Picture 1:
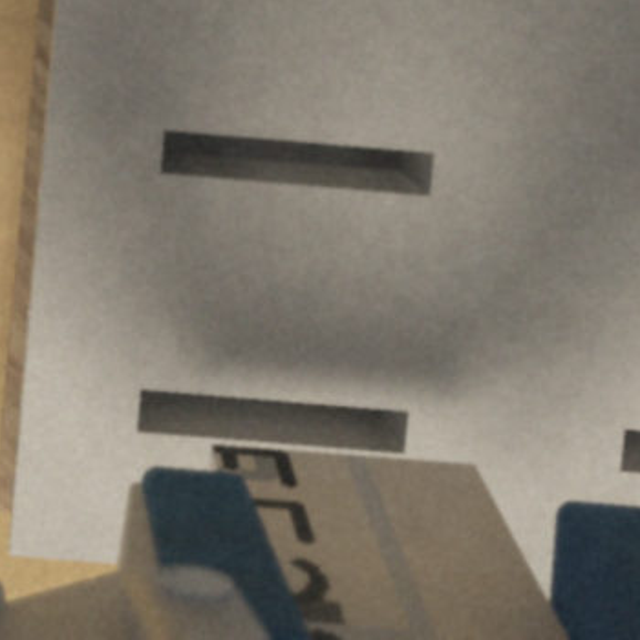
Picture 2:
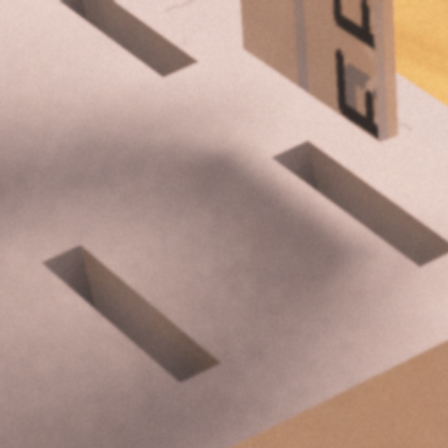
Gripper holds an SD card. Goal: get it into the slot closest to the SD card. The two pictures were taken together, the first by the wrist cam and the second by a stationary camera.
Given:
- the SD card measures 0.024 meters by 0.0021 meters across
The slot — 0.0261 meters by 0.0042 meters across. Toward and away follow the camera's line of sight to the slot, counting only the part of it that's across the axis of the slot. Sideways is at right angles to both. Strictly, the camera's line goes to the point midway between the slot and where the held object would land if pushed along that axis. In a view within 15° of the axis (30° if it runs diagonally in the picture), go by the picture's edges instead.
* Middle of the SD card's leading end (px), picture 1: (341, 463)
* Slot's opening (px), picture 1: (272, 421)
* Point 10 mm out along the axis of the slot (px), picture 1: (289, 460)
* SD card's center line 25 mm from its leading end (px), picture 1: (403, 629)
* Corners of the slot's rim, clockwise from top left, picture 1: (140, 389), (408, 411), (404, 454), (136, 432)
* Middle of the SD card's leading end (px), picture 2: (318, 92)
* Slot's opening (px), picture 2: (362, 201)
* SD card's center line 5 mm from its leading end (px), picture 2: (316, 43)
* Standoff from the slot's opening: 9.8 mm
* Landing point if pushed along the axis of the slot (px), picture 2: (334, 181)
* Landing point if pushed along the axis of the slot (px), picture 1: (322, 425)
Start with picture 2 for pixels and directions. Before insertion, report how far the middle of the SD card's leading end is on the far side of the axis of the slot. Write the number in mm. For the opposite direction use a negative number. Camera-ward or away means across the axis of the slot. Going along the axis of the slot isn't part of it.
4.3
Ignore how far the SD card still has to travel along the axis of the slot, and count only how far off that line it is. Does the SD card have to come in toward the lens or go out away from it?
in
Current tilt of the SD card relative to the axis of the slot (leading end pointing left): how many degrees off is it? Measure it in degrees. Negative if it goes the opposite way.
6.3
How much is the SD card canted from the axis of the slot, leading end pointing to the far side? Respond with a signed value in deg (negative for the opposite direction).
-3.9
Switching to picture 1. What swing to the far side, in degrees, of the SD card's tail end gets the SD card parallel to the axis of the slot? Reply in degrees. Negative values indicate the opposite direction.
-6.7
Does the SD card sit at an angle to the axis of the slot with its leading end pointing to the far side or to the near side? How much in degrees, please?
Near side, 6.7°
